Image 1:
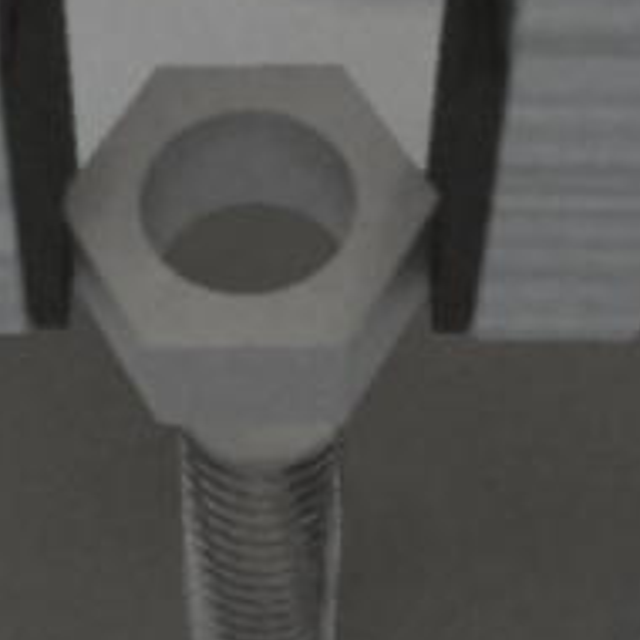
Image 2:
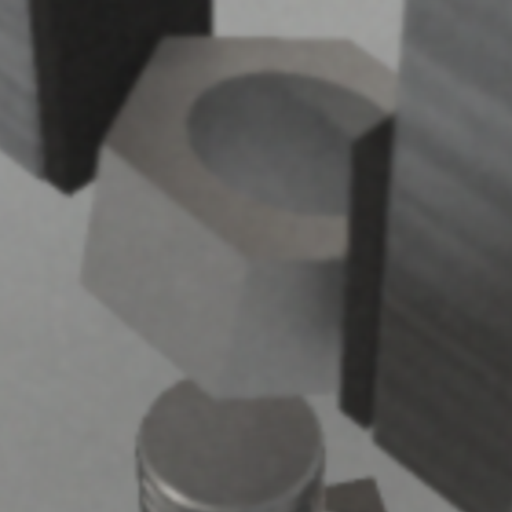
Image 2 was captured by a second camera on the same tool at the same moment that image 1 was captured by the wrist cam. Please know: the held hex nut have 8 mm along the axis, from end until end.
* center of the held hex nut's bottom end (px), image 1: (253,288)
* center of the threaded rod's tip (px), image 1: (263,395)
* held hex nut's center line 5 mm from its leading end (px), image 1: (250,238)
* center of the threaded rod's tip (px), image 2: (230,436)
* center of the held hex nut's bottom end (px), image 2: (266,281)
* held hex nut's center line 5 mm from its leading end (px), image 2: (286,201)
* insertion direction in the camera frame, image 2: [-0.01, 0.65, 0.76]
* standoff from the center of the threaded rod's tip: 11.0 mm
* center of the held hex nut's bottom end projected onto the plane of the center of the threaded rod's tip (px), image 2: (264,425)
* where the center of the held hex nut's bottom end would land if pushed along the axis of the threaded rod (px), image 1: (251,420)

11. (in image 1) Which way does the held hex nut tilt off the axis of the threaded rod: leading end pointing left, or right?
right

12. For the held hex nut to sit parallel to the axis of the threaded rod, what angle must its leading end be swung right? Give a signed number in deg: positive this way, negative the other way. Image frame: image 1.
-2

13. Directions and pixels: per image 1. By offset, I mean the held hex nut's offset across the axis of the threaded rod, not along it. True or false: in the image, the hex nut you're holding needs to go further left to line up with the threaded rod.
False

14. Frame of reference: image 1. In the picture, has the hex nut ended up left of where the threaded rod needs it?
Yes

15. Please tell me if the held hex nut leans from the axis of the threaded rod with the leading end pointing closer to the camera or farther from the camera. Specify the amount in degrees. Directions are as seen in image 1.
13° farther

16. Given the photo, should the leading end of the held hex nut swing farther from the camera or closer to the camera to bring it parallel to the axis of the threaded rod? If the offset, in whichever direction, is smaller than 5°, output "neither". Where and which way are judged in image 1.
closer

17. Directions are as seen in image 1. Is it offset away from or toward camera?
Toward

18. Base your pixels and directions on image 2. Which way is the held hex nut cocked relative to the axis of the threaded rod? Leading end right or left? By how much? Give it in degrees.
11° left
